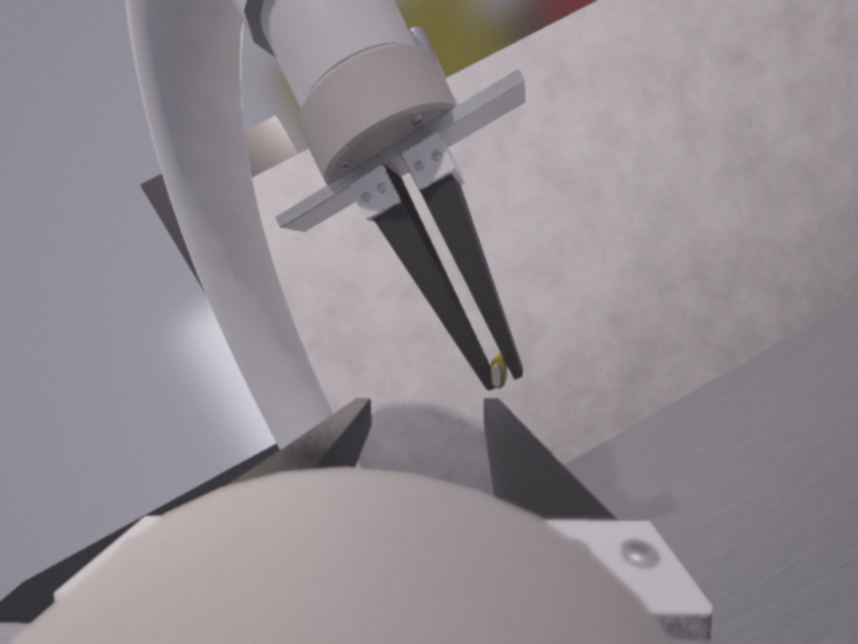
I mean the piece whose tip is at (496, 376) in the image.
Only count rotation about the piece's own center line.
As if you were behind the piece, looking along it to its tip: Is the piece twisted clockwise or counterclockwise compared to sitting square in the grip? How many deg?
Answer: 21.8° counterclockwise
